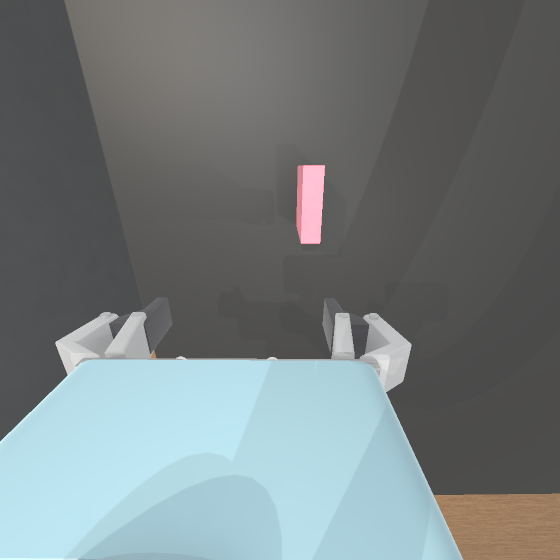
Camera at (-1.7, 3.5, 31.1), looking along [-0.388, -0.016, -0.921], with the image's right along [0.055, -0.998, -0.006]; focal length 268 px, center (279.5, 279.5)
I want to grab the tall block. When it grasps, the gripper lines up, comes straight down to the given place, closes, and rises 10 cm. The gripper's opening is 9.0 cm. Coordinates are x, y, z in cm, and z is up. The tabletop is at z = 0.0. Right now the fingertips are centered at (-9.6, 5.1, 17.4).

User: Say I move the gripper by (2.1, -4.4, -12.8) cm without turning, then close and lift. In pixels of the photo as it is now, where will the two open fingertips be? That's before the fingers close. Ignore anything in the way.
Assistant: (260, 231) and (350, 232)

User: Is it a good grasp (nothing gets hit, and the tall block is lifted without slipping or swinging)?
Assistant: Yes

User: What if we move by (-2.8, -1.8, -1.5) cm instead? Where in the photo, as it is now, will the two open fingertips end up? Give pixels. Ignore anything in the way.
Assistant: (209, 337) and (341, 338)

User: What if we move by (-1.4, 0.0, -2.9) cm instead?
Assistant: (188, 307) and (315, 308)
